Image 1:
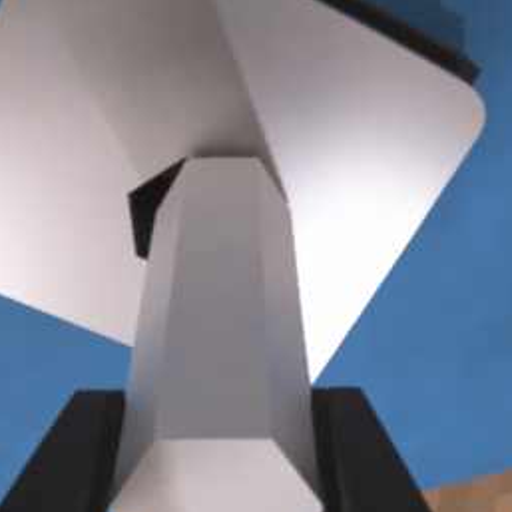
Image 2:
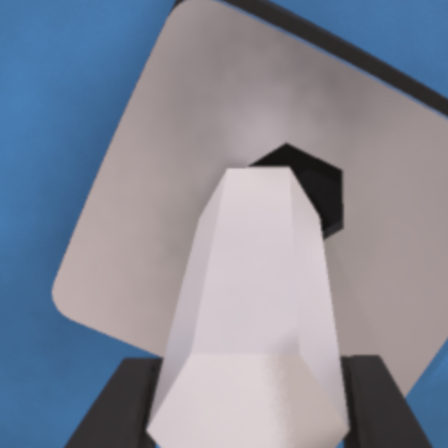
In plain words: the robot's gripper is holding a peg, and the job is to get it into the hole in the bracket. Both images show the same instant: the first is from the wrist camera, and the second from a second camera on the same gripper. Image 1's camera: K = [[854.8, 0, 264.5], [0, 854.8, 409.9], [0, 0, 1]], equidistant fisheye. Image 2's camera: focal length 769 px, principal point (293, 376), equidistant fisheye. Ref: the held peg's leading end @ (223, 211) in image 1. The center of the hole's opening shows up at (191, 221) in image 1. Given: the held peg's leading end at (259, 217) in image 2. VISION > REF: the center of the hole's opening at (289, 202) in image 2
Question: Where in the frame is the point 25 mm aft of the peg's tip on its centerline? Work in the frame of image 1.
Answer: (222, 258)

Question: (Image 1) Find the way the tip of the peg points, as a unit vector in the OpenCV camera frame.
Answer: [-0.03, -0.64, 0.77]

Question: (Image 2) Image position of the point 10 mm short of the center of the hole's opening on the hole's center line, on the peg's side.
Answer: (289, 214)

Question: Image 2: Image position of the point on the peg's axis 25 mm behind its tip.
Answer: (257, 249)

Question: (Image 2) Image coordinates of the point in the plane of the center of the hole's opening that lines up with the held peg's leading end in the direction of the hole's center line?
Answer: (259, 214)

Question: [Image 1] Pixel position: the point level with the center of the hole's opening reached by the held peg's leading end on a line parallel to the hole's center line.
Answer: (224, 207)

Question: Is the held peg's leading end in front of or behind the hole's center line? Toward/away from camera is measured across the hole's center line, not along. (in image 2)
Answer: behind

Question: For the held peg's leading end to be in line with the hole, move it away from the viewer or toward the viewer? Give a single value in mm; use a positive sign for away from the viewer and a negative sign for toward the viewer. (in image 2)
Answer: -3.9

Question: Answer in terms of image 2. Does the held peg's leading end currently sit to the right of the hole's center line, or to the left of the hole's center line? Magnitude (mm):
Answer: left, 8.7 mm

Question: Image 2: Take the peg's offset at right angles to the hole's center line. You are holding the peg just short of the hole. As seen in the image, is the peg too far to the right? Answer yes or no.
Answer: No

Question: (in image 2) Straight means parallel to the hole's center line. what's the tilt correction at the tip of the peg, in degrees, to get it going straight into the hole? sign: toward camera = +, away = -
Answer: +2°

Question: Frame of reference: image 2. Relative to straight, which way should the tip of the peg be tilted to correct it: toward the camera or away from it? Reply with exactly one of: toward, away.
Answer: toward
